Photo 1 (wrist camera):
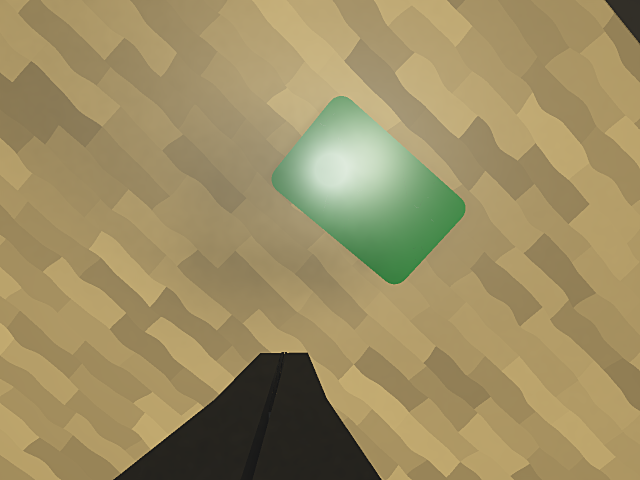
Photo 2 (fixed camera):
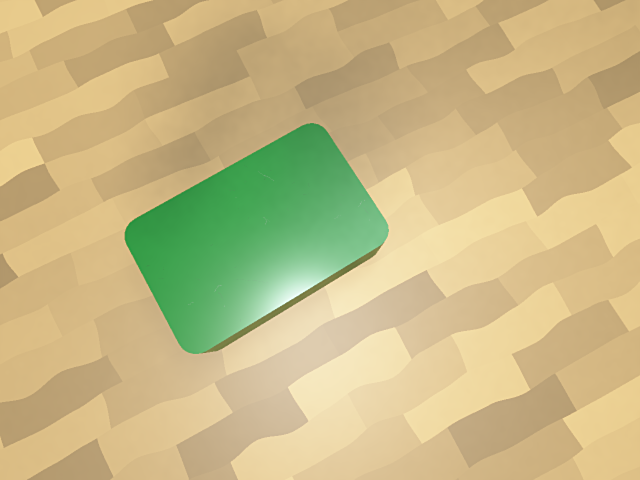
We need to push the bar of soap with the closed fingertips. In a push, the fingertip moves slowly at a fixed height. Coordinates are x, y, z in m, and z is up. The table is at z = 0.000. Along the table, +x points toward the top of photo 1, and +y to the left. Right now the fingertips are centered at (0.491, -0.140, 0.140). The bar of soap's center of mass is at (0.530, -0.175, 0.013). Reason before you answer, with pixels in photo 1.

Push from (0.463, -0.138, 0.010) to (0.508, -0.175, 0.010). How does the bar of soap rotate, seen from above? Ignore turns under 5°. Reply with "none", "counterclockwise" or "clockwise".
Center of mass: (366, 192)
Path: (301, 304) to (365, 230)
Looking along the push, its line passes 0.014 m right of the center of mass.
Pushing on the right turns it counterclockwise.
Answer: counterclockwise
